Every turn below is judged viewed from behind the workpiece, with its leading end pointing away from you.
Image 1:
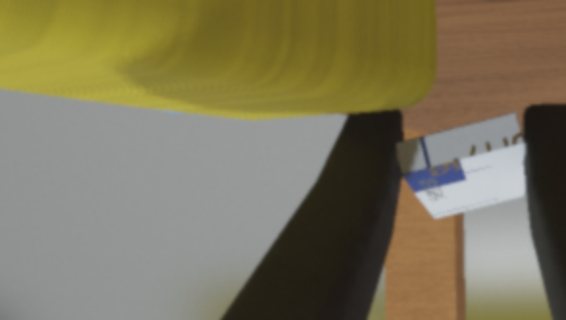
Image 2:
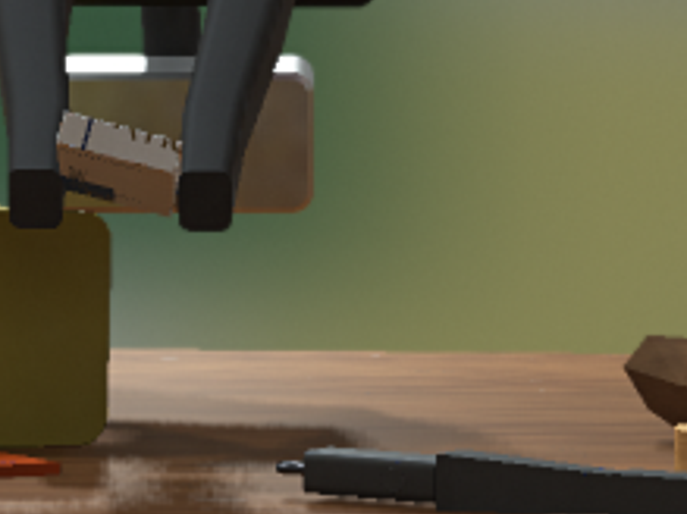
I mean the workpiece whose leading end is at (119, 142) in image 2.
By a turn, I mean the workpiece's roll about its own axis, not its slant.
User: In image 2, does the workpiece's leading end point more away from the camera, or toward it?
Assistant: toward
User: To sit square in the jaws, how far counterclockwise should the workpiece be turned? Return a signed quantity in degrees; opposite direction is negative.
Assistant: -14
